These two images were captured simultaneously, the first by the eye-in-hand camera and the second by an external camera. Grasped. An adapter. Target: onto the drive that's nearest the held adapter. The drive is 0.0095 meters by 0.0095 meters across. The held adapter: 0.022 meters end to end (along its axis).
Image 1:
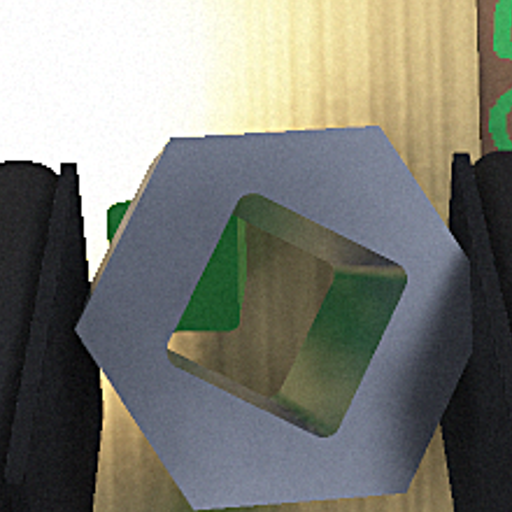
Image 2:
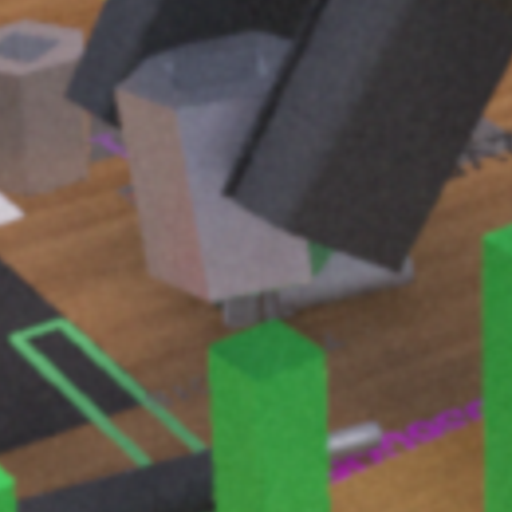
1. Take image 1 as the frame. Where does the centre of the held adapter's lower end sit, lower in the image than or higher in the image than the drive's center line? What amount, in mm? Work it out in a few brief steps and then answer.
Leading end at (241, 301), drive at (173, 266)
Gap along the axis ≈ 8.6 mm
Pushed straight on, it lands at (243, 291)
Its miss has a component of 24.0 px toward the bottom of the picture
Scale that way ≈ 13.76 px/mm
Offset = 24.0 / 13.76 = 1.7 mm
Answer: 1.7 mm lower

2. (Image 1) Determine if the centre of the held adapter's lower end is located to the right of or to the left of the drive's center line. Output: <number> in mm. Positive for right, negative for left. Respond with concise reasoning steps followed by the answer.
Leading end at (241, 301), drive at (173, 266)
Gap along the axis ≈ 8.6 mm
Pushed straight on, it lands at (243, 291)
Its miss has a component of 70.2 px right
Scale that way ≈ 13.72 px/mm
Offset = 70.2 / 13.72 = 5.1 mm
Answer: 5.1

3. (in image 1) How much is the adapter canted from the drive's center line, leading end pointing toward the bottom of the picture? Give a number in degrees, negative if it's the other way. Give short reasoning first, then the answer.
Leading end at (241, 301)
20 mm back along its center line: (282, 313)
If it were straight, that would be at (235, 335)
The difference has a component of 21.9 px toward the top of the picture
At about 18.81 px/mm, that's 21.9 / 18.81 = 1.2 mm
Its back end leans asin(1.2 / 20) = 3° that way, so its leading end points toward the bottom of the picture
Answer: 3

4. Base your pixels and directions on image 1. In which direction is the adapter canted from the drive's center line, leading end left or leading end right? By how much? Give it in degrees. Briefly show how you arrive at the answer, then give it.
Leading end at (241, 301)
20 mm back along its center line: (282, 313)
If it were straight, that would be at (235, 335)
The difference has a component of 47.1 px right
At about 18.78 px/mm, that's 47.1 / 18.78 = 2.5 mm
Its back end leans asin(2.5 / 20) = 7° that way, so its leading end points left
Answer: 7° left

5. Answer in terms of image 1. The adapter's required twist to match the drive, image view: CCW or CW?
CCW

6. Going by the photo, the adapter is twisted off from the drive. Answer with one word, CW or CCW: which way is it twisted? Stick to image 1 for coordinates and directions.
CW
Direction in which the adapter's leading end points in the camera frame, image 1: [-0.09, 0.08, 0.99]
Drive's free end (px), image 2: (266, 349)
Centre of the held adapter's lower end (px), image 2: (249, 257)
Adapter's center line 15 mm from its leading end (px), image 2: (227, 130)
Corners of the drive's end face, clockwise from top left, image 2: (205, 346), (275, 318), (328, 353), (256, 382)
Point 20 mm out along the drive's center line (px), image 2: (259, 184)
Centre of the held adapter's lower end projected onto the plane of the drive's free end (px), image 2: (252, 325)

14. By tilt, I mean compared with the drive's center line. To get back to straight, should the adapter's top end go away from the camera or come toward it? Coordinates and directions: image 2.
Toward

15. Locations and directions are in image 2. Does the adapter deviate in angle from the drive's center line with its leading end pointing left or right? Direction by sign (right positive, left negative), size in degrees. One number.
7

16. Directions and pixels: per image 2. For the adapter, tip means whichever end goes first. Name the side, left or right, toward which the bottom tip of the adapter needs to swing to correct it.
left
